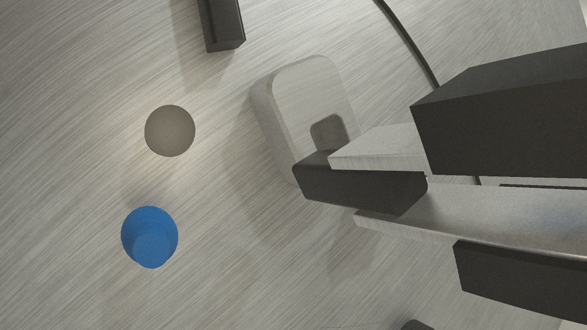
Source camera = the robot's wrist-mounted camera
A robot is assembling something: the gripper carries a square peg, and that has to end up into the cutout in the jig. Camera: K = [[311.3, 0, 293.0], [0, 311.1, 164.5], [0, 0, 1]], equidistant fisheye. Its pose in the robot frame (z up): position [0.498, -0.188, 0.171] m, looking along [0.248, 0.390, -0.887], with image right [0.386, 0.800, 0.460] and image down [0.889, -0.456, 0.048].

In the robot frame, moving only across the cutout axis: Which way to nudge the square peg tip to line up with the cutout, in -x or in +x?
-x
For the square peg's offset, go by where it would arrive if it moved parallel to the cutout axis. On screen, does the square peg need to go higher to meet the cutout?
Yes
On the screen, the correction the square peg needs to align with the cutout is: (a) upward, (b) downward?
(a) upward
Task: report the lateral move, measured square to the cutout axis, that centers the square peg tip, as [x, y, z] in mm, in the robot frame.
[-7.2, 21.9, 0.0]
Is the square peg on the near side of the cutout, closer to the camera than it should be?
Yes
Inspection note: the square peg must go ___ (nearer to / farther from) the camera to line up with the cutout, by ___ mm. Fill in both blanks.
Farther from, 16.0 mm
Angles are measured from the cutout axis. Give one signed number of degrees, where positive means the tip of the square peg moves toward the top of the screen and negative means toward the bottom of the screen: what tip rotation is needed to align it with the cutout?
3
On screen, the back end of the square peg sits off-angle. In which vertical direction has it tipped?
Up
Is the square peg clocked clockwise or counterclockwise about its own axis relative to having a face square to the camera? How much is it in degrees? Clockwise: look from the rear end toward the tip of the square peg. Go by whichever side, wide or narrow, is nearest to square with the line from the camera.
counterclockwise, 32°
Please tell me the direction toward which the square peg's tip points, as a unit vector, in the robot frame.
[0.04, -0.02, -1.00]
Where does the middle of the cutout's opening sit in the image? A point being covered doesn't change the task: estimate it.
(331, 137)
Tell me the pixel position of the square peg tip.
(313, 174)
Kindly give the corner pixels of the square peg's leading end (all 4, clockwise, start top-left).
(289, 166), (320, 148), (335, 182), (306, 201)
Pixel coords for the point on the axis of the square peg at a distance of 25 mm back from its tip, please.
(351, 176)
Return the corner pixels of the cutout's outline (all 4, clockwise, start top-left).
(308, 127), (338, 111), (352, 146), (323, 164)
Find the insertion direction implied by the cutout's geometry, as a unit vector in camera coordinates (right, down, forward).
[-0.46, -0.05, 0.89]
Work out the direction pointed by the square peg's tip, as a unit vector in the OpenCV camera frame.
[-0.45, 0.00, 0.89]
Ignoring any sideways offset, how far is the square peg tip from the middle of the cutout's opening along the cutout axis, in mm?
11.7 mm
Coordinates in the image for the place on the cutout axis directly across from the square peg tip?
(346, 136)
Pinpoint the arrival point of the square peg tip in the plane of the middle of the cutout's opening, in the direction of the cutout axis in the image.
(300, 172)
